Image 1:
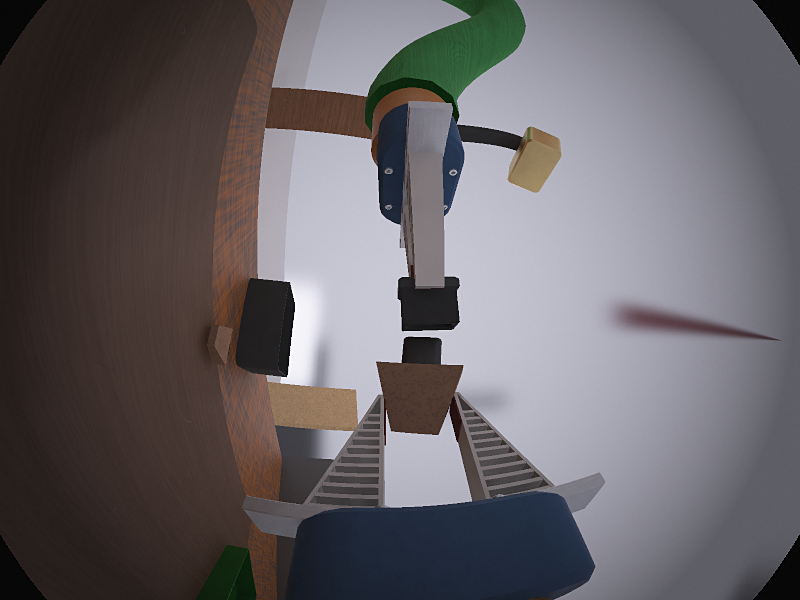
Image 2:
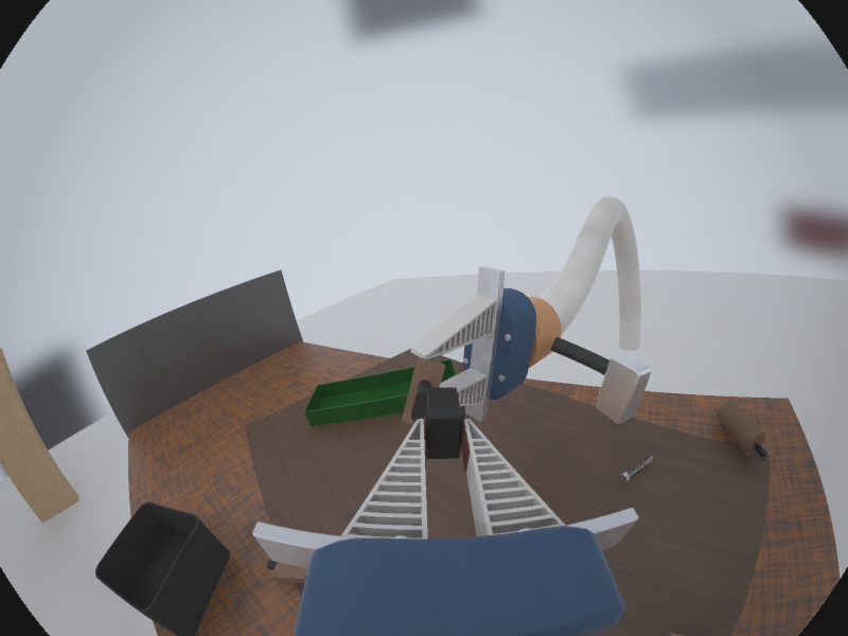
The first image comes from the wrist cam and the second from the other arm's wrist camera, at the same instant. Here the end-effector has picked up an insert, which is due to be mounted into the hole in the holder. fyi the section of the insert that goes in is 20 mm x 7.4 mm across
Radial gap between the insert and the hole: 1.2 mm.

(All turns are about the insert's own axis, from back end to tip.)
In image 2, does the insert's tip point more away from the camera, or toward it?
Toward
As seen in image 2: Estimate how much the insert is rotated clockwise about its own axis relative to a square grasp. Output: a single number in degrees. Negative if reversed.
11
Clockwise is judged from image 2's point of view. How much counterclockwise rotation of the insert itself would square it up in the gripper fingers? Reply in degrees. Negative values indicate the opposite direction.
11
